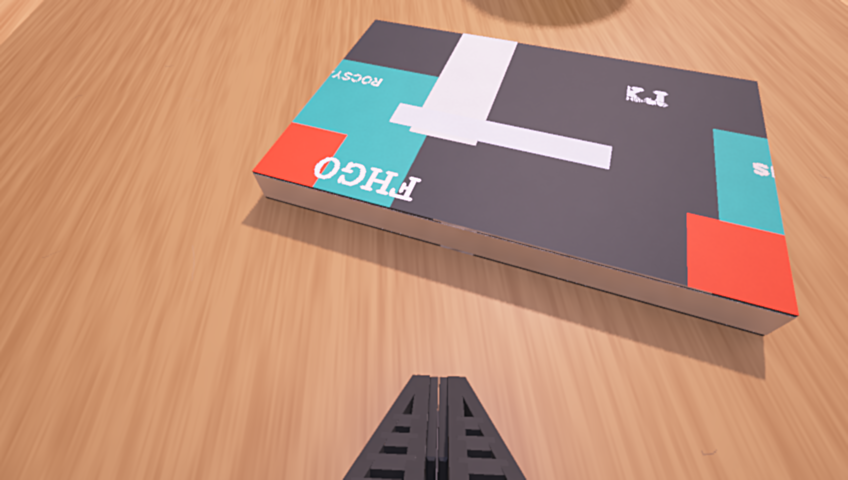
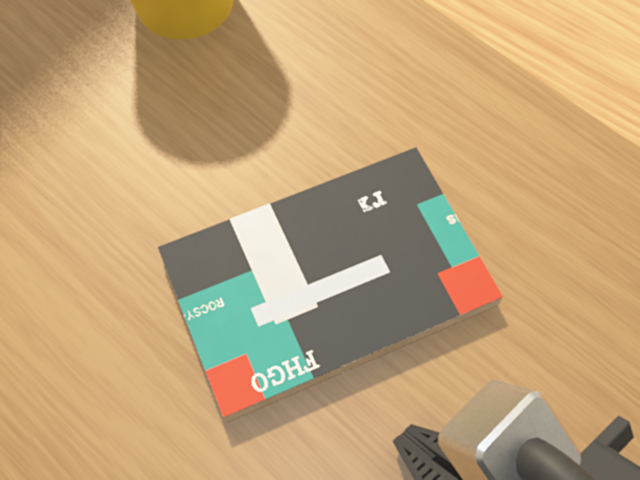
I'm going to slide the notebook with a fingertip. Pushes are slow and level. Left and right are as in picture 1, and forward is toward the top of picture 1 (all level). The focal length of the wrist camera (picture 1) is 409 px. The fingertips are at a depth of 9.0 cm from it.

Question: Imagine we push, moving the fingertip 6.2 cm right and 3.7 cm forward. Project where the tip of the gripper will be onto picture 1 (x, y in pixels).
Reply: (665, 247)

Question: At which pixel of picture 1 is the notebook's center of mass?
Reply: (519, 137)

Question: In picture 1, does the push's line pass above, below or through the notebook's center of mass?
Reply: Below it

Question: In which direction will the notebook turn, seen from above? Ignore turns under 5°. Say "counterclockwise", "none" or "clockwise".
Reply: counterclockwise
